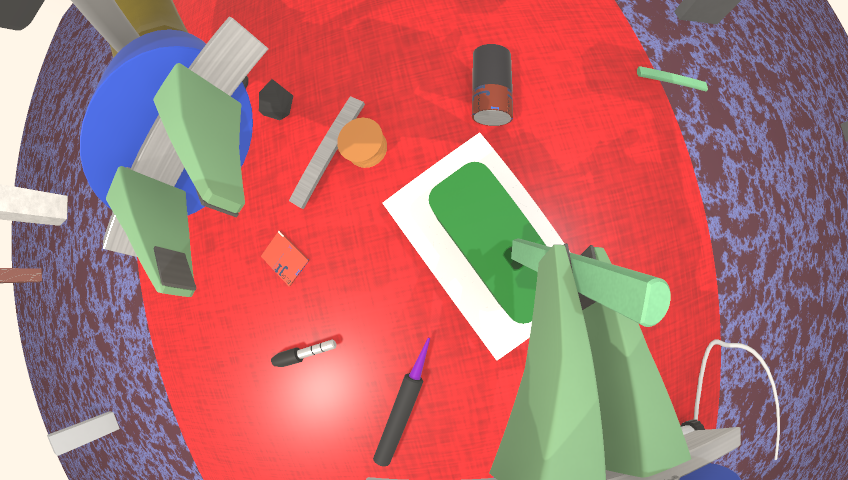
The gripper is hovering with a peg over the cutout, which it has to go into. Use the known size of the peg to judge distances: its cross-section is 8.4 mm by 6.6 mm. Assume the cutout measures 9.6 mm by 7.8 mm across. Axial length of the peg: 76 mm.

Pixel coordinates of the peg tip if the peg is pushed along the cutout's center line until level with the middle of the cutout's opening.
(513, 250)
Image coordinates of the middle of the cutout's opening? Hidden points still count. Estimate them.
(514, 257)
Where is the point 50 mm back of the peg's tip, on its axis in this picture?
(583, 274)
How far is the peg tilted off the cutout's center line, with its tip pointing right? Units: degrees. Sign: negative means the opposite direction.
-8
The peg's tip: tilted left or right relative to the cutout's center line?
left
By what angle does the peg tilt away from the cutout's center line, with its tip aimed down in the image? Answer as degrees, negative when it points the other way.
-8
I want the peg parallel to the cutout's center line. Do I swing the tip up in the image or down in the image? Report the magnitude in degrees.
down, 8°
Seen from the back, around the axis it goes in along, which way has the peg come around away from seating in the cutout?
Clockwise
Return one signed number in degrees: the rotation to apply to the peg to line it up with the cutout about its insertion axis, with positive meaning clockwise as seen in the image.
-40
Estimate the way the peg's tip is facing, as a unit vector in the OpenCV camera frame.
[-0.03, -0.09, 1.00]
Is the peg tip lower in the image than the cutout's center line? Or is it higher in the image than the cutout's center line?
higher
